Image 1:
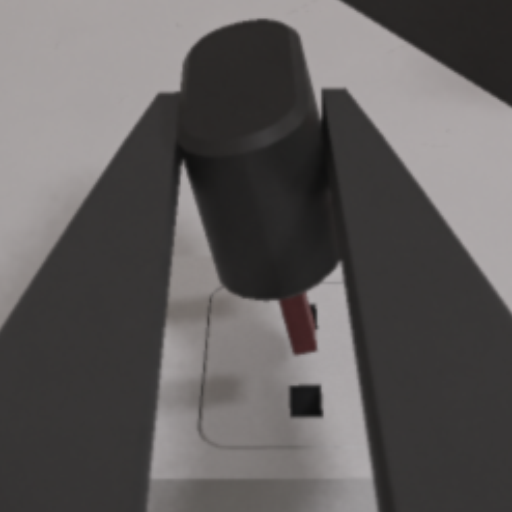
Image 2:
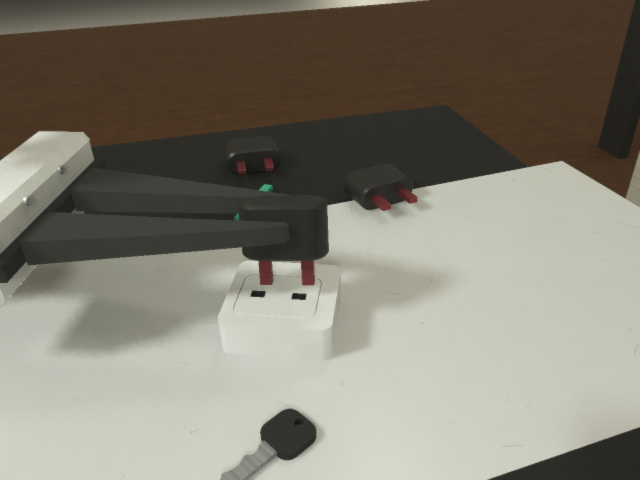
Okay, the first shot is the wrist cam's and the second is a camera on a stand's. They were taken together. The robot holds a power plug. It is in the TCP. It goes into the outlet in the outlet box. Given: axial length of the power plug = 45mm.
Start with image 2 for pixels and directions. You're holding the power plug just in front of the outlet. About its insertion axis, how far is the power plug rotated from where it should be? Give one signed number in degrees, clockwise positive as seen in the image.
-1.6°
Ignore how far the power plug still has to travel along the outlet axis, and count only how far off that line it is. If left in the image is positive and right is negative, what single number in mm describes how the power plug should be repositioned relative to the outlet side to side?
+5.2 mm
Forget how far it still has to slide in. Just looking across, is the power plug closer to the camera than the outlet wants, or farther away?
closer
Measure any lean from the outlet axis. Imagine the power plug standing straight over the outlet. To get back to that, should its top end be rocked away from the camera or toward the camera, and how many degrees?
Toward the camera, 12.7 degrees.
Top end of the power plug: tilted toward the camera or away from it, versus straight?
Away
